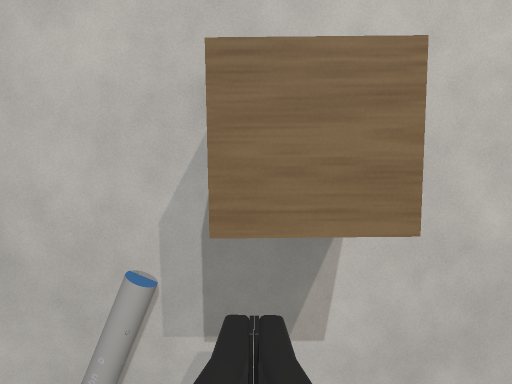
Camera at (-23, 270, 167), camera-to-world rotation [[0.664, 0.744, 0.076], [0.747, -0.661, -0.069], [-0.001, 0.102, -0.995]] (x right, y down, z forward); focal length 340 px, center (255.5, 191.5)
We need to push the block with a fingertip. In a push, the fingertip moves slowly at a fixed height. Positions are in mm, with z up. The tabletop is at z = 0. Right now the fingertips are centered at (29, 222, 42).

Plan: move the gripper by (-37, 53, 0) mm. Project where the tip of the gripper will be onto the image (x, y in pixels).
(293, 177)

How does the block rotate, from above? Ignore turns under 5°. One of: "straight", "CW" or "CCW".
straight

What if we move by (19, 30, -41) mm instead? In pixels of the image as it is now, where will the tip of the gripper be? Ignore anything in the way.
(323, 286)

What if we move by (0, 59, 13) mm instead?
(382, 250)

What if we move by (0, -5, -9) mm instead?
(244, 335)
